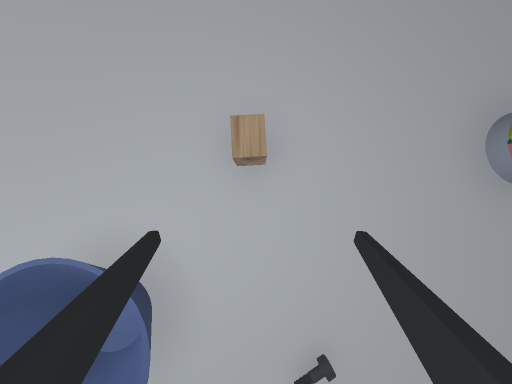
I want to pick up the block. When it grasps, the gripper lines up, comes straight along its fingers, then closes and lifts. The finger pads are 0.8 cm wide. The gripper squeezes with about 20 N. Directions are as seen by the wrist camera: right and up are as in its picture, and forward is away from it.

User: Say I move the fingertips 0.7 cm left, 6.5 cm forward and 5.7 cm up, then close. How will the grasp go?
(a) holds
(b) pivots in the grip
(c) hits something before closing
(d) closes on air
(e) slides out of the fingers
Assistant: a

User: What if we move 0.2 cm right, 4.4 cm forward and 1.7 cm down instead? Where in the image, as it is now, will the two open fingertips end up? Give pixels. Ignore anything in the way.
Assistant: [193, 245] and [326, 245]

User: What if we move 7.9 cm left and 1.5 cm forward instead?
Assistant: [35, 229] and [203, 230]

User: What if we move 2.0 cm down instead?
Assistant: [159, 276] and [354, 277]

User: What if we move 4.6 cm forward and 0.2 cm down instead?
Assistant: [191, 223] and [322, 224]
